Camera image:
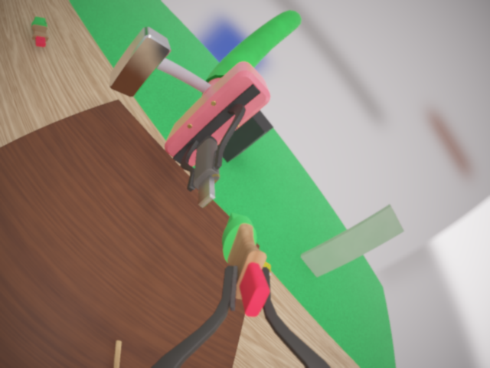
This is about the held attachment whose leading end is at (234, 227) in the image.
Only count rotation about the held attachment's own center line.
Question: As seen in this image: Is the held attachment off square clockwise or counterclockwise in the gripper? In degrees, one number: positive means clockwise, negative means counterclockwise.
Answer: 18
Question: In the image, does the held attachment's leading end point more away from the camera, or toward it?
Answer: Away
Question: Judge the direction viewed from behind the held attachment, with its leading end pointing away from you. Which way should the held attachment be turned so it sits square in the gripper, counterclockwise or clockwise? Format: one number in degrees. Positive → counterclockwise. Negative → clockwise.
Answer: 18
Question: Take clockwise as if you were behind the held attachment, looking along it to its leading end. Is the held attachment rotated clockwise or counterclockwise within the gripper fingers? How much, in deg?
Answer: 18 deg clockwise
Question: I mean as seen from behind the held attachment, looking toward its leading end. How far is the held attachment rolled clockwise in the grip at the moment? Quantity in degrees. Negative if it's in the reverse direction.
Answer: 18
